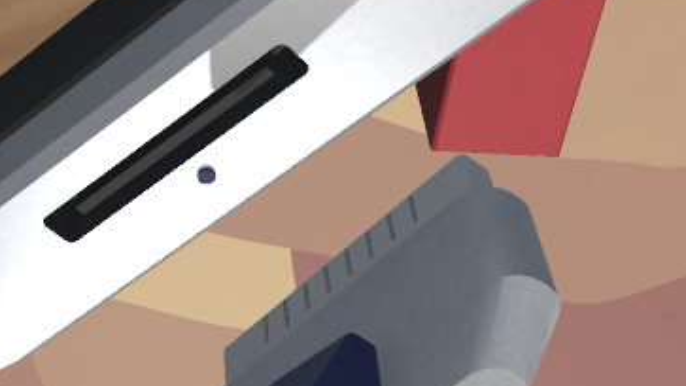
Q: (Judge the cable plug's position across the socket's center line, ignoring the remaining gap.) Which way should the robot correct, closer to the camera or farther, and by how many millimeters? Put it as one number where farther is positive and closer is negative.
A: -4.0 mm
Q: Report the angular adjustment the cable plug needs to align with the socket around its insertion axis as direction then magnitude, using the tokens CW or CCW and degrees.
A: CW 7
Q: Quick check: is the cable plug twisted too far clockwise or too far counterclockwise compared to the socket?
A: counterclockwise
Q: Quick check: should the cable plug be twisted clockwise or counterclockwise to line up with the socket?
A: clockwise
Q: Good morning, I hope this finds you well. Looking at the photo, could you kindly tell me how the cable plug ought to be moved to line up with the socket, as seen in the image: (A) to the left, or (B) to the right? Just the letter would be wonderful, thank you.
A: A
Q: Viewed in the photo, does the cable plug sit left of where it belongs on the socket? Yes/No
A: No
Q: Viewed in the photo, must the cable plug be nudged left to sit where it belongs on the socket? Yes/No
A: Yes
